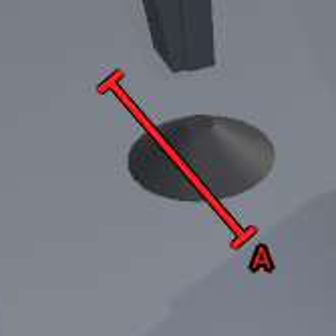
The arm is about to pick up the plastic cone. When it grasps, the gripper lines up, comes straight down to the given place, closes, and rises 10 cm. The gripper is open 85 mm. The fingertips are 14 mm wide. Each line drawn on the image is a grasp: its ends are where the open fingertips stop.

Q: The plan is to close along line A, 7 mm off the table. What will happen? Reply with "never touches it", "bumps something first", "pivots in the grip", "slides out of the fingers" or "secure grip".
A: slides out of the fingers
